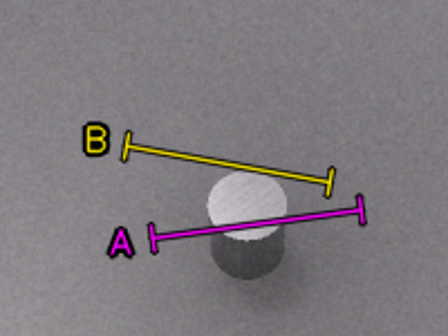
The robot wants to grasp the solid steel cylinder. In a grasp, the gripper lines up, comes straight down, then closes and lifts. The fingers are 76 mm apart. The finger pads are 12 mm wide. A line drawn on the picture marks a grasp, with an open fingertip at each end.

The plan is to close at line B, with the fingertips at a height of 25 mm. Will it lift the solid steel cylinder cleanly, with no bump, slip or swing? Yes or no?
No
